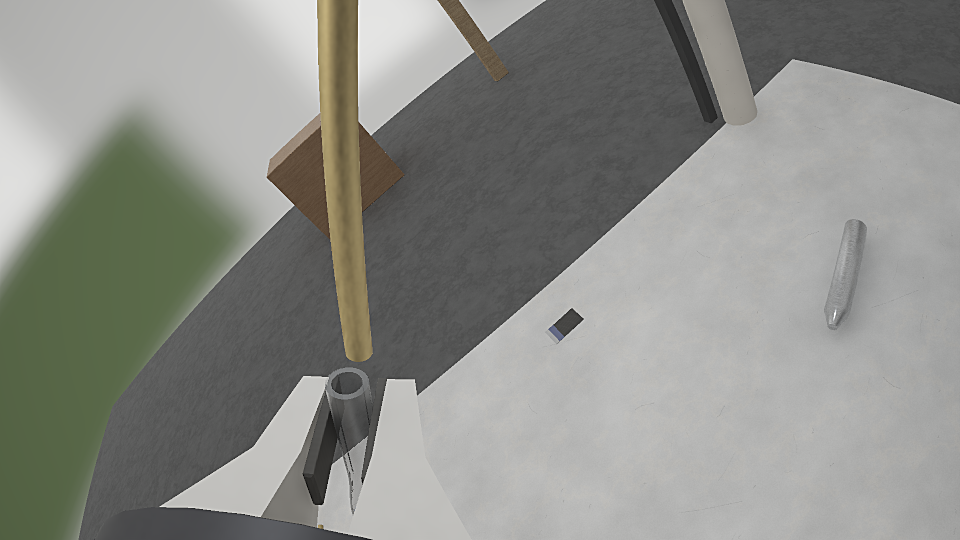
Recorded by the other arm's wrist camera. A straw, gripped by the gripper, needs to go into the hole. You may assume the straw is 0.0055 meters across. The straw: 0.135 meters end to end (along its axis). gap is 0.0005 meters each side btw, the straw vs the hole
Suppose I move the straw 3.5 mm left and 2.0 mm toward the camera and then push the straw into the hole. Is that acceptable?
Not yet. Tilt the straw's back end 5° away from the camera, pivoting on its leading end. Then make that move, and push it straight in.
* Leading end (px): [359, 351]
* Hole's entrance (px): [346, 382]
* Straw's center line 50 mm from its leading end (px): [338, 99]
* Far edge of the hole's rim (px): [345, 372]
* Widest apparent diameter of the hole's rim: 32 px
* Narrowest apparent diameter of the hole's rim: 22 px
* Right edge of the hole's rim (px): [362, 380]
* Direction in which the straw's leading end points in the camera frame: [-0.08, 0.80, 0.59]
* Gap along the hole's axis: 6.1 mm
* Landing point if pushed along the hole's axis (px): [362, 373]
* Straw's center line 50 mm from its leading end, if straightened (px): [333, 93]
